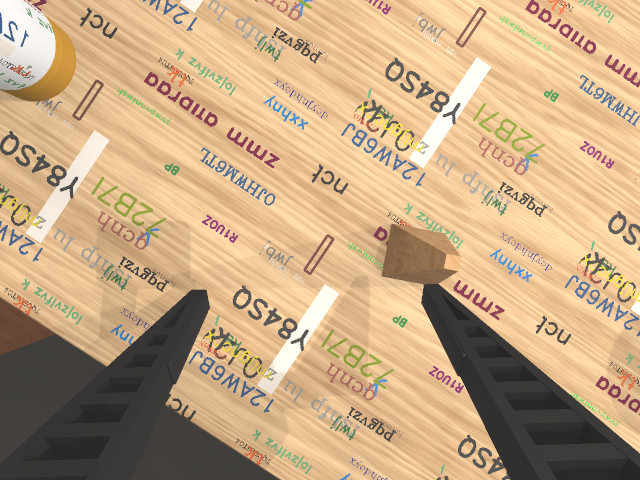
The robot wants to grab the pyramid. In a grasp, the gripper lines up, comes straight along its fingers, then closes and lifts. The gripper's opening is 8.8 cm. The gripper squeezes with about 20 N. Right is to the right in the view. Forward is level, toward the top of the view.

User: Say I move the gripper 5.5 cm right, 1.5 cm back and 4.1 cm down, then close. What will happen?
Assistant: The fingers miss it, and close on air.
